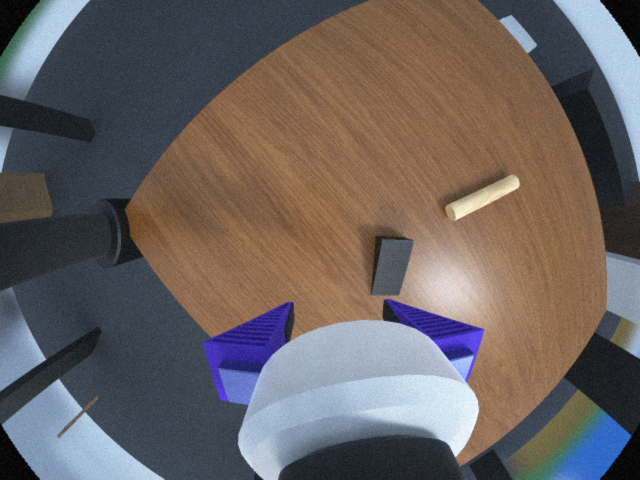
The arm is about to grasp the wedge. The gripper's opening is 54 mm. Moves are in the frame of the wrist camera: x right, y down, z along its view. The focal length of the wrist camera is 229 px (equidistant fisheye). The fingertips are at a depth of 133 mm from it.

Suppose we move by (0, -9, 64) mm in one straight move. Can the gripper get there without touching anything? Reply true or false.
true

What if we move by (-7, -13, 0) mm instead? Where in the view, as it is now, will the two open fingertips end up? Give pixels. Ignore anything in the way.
(282, 290) and (372, 288)

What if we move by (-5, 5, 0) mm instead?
(286, 318) and (374, 315)

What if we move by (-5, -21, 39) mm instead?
(292, 269) and (363, 267)

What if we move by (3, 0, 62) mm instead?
(305, 289) and (367, 288)

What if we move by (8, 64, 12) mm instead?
(310, 384) and (382, 380)

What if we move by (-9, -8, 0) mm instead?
(278, 297) and (368, 296)

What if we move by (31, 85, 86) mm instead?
(334, 361) and (384, 357)

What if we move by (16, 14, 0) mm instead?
(320, 332) and (404, 327)
